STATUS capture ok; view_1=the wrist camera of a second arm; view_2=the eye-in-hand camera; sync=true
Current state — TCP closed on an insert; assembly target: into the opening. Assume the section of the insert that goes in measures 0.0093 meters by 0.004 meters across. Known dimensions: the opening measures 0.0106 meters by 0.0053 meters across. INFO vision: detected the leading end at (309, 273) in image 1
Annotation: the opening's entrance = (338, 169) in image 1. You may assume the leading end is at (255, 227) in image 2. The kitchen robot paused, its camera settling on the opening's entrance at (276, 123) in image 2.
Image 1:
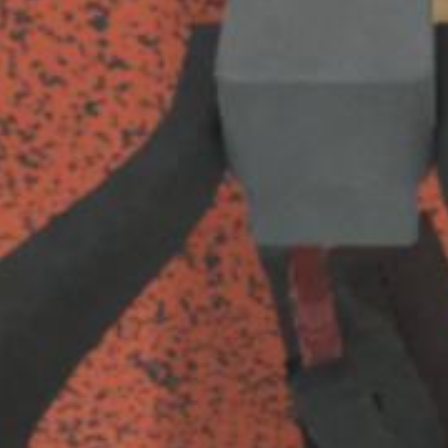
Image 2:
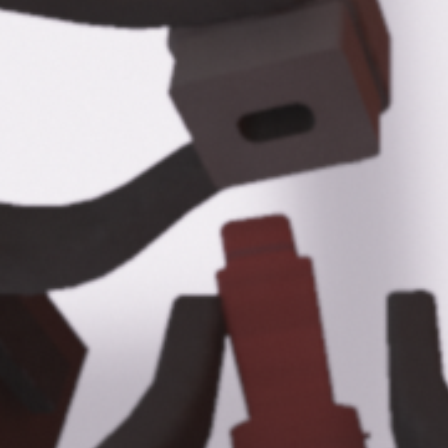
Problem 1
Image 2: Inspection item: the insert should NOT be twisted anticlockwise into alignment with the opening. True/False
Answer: False
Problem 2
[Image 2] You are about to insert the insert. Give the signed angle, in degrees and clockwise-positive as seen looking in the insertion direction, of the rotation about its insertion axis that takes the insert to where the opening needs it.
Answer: -16°
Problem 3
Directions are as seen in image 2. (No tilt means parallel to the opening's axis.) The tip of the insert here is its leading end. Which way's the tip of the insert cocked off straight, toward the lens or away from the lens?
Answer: Away
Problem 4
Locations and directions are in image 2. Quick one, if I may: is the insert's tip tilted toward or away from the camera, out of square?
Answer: Away
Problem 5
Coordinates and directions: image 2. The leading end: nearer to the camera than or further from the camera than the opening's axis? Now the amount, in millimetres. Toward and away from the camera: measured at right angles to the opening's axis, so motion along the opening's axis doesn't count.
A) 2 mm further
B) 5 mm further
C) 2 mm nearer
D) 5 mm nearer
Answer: B
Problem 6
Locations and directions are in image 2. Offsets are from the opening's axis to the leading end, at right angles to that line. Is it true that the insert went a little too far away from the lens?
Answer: Yes
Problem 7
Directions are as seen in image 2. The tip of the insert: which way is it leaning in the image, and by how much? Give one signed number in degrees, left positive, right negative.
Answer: 11°
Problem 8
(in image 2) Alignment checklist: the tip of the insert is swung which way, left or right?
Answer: left
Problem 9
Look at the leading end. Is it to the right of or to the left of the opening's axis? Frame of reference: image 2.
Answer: left
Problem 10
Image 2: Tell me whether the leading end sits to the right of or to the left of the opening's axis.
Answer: left
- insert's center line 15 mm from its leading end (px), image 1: (315, 326)
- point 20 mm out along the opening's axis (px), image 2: (266, 229)
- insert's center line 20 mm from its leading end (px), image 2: (277, 338)
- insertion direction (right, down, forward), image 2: [0.01, -0.76, 0.65]
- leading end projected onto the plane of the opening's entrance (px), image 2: (263, 150)
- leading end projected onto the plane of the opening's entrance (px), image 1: (303, 189)
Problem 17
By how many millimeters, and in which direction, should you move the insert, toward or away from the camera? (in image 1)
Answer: 3 mm away from the camera
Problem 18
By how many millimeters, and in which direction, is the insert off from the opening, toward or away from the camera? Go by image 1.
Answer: 3 mm toward the camera
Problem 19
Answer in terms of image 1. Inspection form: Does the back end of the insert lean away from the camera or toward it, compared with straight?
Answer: The back end leans 12° away from the camera.
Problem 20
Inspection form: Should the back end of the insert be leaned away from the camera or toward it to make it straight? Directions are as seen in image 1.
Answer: The back end should be leaned 12° toward the camera.
